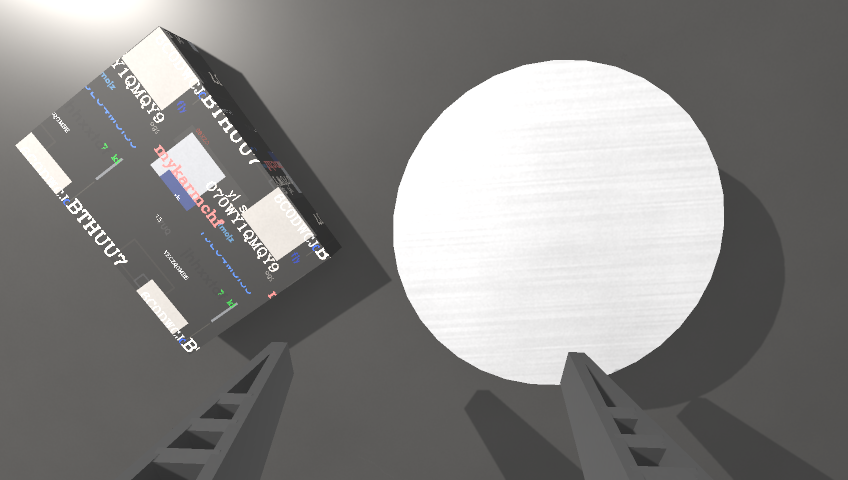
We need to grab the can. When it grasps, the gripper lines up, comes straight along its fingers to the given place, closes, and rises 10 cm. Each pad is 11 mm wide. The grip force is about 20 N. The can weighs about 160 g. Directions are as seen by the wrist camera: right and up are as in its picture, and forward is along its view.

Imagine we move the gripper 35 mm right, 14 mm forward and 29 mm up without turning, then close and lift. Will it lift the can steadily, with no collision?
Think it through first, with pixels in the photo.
Open fingertips: (432, 241) and (674, 248)
Their height above the table: 27 mm
Way in: a finger hits the can at (422, 275).
Answer: No

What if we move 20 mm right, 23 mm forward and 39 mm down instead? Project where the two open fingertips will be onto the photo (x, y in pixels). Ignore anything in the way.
(380, 465) and (602, 473)

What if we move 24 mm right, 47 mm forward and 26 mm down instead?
(400, 392) and (587, 398)

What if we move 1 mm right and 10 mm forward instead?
(306, 347) and (554, 355)

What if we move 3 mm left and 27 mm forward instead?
(309, 333) and (523, 340)

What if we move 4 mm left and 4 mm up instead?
(275, 340) and (548, 349)
